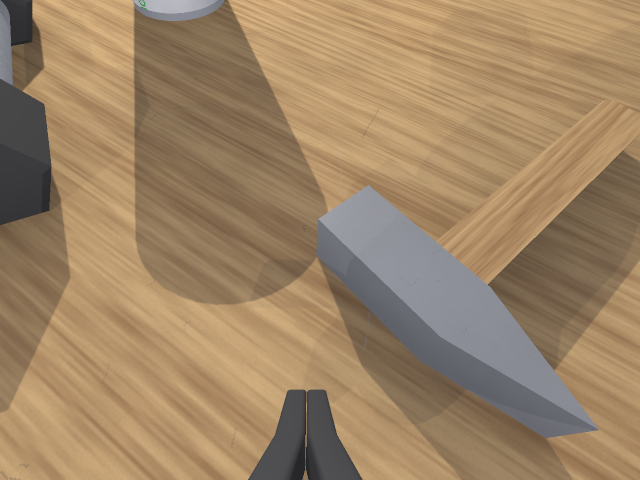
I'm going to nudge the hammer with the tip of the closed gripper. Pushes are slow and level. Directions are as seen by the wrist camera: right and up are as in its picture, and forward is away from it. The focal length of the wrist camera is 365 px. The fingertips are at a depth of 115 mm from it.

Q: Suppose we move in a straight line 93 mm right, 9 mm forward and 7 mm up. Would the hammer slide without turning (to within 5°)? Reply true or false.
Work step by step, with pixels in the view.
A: The push goes from (306, 408) to (580, 374).
In the view, it goes mostly right.
The center of mass is at (430, 281). Projected to the push's height, it's at (427, 285).
The push's line passes below the center of mass.
Pushing right, below the center of mass, turns it counterclockwise.
Answer: false
